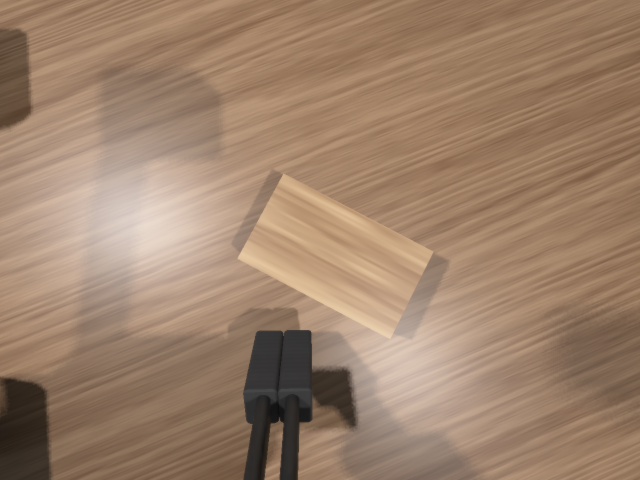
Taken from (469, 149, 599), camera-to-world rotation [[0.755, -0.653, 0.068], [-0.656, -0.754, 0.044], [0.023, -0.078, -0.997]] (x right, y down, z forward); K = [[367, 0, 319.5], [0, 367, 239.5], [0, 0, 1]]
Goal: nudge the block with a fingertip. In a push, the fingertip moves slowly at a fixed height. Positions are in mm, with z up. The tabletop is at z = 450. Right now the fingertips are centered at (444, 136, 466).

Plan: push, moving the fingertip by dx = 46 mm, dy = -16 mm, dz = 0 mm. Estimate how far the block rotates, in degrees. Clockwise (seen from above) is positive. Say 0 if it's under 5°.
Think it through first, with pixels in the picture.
The push goes from (284, 344) to (410, 293).
In the picture, it goes mostly right.
The center of mass is at (334, 256).
The push's line passes below the center of mass.
Pushing right, below the center of mass, turns it counterclockwise.
Answer: -32
